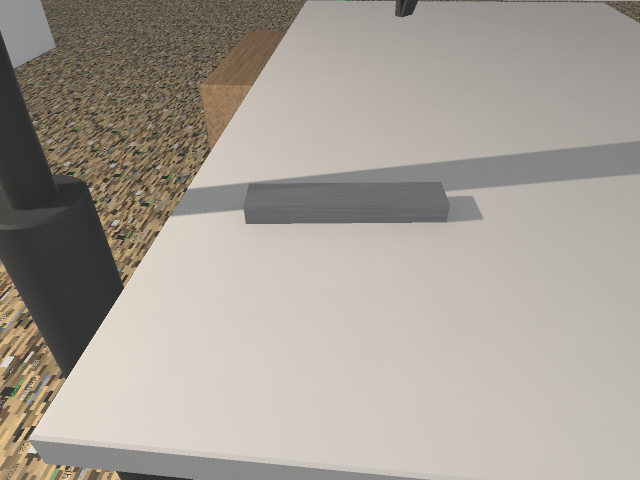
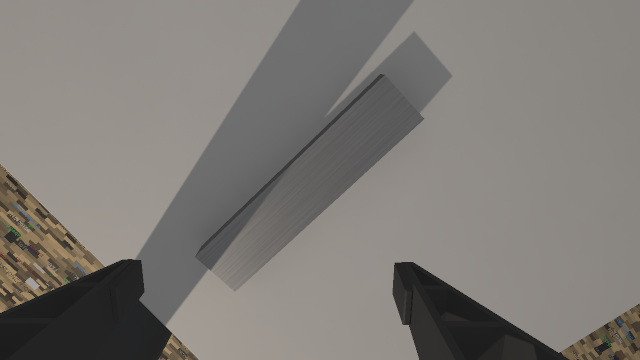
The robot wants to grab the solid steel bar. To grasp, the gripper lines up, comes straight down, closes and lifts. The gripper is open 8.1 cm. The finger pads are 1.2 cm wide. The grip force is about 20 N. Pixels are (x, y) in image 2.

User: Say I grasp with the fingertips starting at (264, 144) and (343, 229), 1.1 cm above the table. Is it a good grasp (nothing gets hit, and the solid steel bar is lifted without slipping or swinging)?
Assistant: Yes
